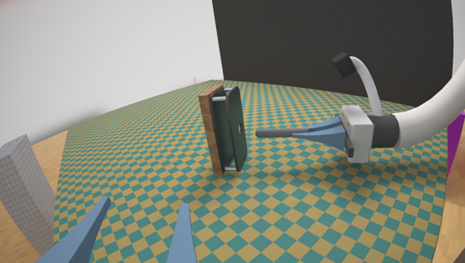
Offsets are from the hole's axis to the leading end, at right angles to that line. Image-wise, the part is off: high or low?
Low
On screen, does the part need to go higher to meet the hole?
Yes
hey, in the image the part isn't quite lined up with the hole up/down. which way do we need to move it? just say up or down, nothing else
up
